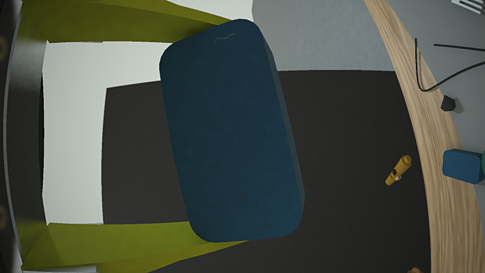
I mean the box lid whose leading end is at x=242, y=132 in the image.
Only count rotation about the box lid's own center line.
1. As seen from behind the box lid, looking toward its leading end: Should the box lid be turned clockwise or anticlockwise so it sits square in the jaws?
Clockwise
